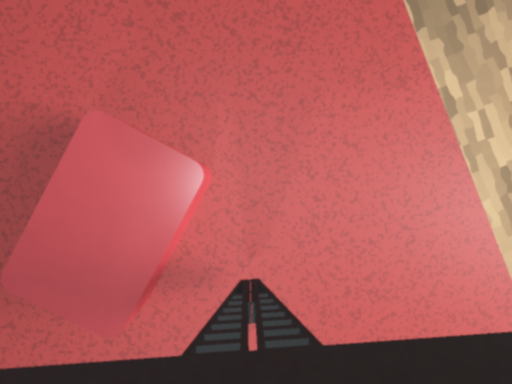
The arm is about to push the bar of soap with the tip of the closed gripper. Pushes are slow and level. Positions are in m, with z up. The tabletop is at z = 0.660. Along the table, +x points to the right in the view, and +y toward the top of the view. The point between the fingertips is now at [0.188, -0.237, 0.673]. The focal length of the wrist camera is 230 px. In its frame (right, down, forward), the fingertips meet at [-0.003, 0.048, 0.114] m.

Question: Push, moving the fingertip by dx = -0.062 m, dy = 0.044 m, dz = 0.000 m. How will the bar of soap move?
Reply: It slides, and turns counterclockwise by about 30° (seen from above).
